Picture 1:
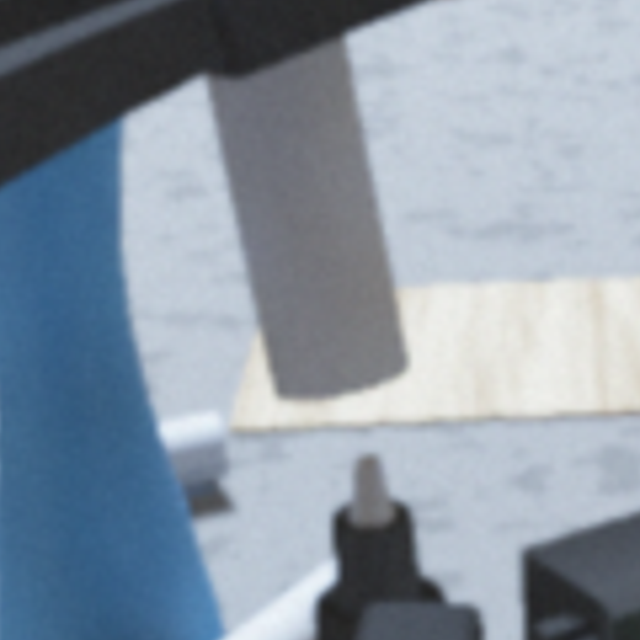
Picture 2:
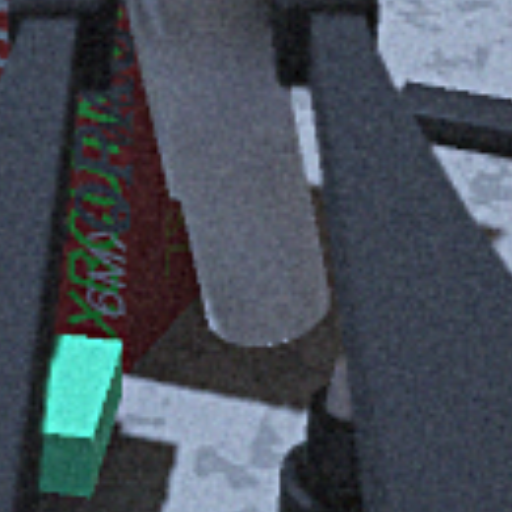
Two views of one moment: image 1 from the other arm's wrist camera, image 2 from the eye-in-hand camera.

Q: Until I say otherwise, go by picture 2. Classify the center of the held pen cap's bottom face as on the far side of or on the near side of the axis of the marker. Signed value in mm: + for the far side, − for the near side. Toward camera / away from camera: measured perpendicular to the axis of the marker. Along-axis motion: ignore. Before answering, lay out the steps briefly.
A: Picture 2: bottom at (268, 308), marker at (348, 362)
Picture 1: bottom at (343, 383), marker at (367, 460)
Let g be the gap along the axis, d the offset away from picture 2's camera, and s the offset to the right in picture 2
s ≈ -7.6 mm
In picture 2 it looks 3.8 mm out along the axis: 0.8 g + 0.6 d + 0.02 s = 3.8
In picture 1 it looks -1.5 mm across the axis (right is positive): 0.89 d + 0.45 s = -1.5
Solving: g = 3.3 mm, d = 2.2 mm
So: 2.2
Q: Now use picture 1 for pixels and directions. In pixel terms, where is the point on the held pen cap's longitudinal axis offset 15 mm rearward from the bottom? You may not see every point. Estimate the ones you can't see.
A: (304, 202)
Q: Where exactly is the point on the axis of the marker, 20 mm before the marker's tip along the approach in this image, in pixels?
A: (349, 215)
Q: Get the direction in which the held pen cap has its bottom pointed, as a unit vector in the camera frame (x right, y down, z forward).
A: [0.16, 0.92, 0.37]
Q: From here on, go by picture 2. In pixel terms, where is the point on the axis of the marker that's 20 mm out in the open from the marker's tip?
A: (365, 169)
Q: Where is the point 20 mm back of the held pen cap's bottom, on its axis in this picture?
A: (229, 120)
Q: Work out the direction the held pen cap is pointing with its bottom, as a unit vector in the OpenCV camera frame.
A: [0.19, 0.92, 0.34]
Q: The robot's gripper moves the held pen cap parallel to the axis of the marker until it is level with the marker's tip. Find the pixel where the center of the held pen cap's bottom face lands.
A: (267, 339)
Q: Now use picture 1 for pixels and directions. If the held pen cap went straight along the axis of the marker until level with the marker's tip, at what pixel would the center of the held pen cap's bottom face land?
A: (346, 421)
